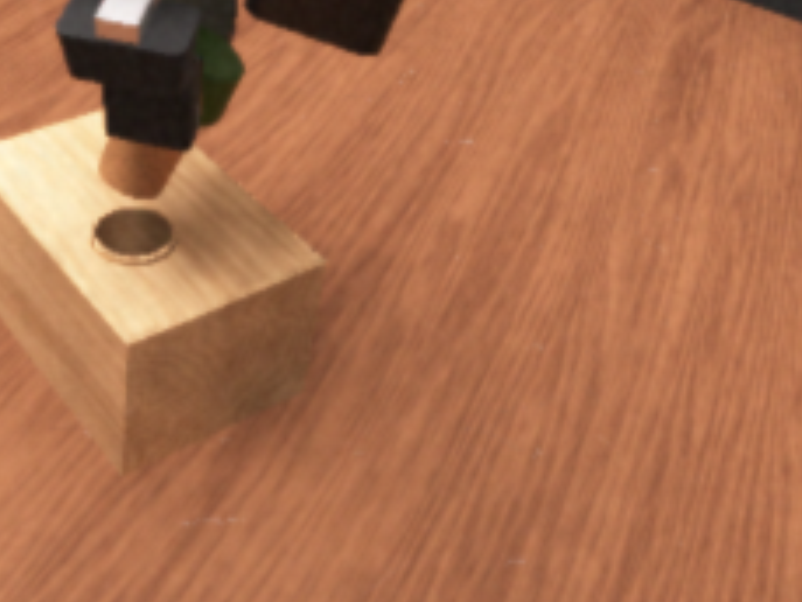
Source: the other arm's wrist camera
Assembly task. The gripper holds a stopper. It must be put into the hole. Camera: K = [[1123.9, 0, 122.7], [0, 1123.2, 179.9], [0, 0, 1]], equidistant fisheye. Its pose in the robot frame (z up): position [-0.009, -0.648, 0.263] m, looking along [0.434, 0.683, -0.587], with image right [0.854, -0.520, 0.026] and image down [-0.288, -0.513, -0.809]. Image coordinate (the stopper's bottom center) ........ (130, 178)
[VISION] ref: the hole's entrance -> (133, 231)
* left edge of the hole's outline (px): (94, 230)
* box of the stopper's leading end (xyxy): [97, 156, 161, 200]
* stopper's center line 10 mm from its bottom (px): (143, 149)
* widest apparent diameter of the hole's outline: 78 px
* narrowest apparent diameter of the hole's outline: 48 px
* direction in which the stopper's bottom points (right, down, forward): [-0.36, 0.77, 0.52]
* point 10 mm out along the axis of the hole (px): (134, 204)
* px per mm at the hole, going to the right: 3.4
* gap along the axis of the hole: 21.8 mm
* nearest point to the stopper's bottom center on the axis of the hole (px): (135, 170)
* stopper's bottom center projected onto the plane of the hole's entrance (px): (127, 239)

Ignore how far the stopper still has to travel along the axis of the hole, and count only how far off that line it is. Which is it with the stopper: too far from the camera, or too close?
Too close to the camera, 3.7 mm.

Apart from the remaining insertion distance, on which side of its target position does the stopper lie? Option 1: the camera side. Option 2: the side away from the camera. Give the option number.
1

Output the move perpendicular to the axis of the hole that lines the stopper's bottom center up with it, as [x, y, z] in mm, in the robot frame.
[3.2, 2.3, 0.0]

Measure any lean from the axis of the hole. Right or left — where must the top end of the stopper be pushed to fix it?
It must be pushed to the left.

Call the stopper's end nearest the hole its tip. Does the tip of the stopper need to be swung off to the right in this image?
Yes.

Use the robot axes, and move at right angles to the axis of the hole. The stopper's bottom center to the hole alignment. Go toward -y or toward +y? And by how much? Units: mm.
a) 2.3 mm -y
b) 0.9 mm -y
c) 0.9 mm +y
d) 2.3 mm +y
d

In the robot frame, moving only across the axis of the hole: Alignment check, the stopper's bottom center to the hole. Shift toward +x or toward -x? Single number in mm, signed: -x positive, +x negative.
-3.2

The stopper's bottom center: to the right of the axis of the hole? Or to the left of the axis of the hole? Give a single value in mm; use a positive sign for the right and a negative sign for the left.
-1.5

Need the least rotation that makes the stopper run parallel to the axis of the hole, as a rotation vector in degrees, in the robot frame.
[-8, -18, 0]
